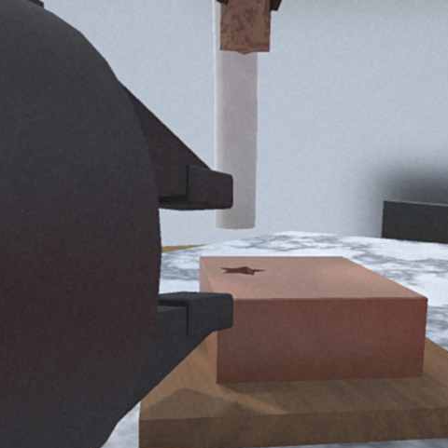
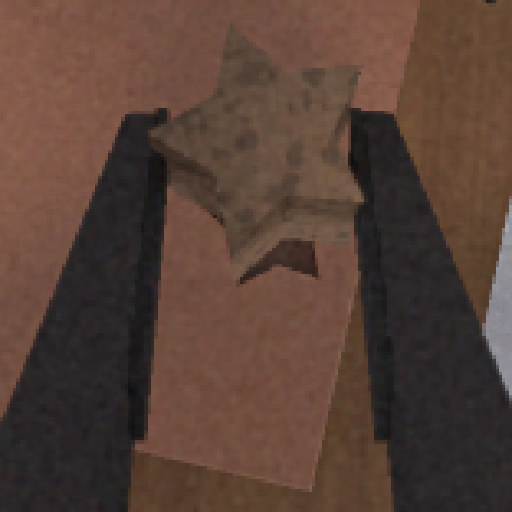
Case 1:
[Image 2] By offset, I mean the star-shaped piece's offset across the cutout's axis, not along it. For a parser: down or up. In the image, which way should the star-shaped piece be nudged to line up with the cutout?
up

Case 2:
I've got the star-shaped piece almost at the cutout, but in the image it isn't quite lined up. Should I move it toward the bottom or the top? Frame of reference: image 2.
top

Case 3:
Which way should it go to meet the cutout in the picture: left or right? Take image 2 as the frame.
Right

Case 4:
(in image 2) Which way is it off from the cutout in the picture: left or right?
Left

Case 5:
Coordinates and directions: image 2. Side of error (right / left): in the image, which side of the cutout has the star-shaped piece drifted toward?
Left

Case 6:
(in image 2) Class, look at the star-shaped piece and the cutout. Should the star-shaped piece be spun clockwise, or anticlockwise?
clockwise

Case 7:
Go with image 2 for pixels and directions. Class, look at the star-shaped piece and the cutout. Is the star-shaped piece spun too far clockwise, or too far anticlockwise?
anticlockwise
